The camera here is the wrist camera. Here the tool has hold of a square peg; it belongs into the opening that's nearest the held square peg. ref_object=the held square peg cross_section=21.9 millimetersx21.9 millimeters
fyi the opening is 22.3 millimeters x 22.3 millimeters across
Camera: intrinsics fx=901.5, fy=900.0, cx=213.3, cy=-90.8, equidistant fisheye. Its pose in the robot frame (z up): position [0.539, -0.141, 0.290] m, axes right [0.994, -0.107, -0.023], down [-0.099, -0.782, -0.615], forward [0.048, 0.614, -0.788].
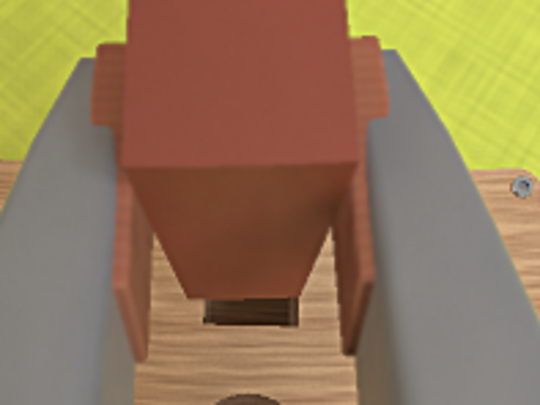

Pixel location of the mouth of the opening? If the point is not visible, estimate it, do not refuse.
x=252, y=281
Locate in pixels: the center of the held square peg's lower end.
x=242, y=245
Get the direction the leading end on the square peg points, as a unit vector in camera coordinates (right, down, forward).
[0.03, 0.53, 0.85]
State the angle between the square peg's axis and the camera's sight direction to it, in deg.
11 degrees
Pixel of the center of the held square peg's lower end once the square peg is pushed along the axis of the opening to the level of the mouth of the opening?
x=241, y=290
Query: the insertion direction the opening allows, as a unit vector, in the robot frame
[0.00, 0.00, -1.00]
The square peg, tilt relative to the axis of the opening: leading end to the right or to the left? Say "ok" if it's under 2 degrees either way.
ok
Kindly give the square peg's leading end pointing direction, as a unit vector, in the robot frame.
[0.02, 0.10, -0.99]
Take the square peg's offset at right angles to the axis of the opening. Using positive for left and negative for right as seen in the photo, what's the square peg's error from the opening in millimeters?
+2.5 mm
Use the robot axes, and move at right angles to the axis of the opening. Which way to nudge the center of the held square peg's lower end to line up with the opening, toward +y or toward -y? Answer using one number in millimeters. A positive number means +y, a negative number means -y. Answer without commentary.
2.0
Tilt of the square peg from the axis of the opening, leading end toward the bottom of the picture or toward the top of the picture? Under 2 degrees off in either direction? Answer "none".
Up
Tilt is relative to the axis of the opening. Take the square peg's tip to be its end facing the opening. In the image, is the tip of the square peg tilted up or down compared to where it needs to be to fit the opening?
up
